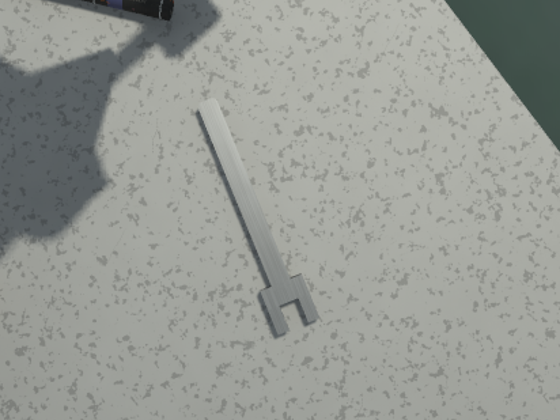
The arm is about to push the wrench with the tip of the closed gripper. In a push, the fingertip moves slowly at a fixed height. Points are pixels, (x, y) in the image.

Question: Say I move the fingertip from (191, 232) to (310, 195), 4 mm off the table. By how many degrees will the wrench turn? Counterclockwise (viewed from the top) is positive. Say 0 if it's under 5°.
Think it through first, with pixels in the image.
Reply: In the image, it goes mostly right.
The center of mass is at (256, 223).
The push's line passes above the center of mass.
Pushing right, above the center of mass, turns it clockwise.
Answer: -37
